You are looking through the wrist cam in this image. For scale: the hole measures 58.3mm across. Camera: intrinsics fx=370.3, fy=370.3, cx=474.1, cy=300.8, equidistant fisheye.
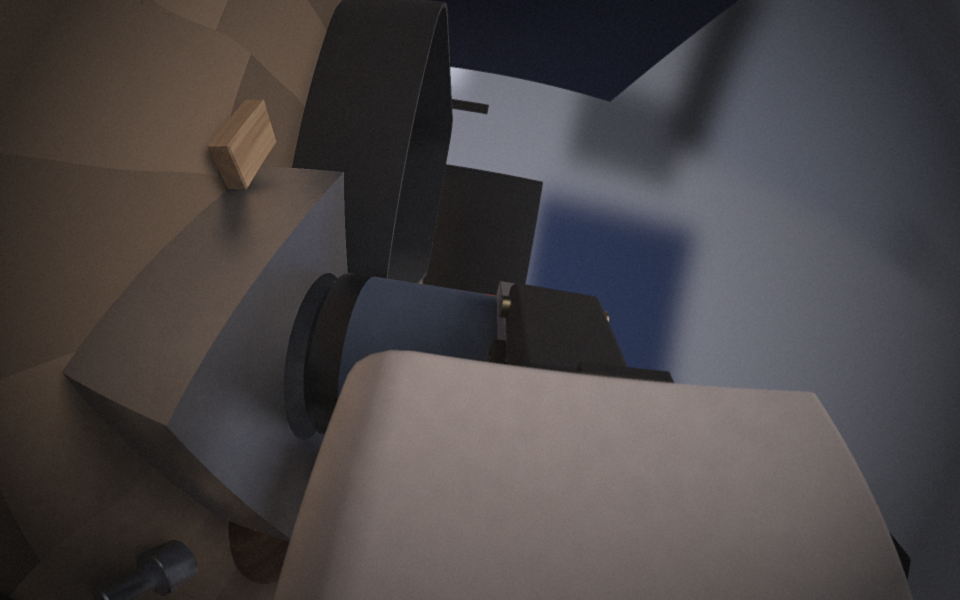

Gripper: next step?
Shift the grasped object 2.1 mm toward the bottom of the picture and 1.8 mm to the far side. Then slide it straight in.
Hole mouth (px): (319, 357)
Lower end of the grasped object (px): (332, 353)
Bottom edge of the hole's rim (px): (307, 438)
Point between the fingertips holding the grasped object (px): (502, 363)
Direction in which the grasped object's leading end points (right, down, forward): [-0.99, -0.15, -0.06]
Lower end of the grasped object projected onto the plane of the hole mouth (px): (318, 350)
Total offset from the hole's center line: 2.7 mm
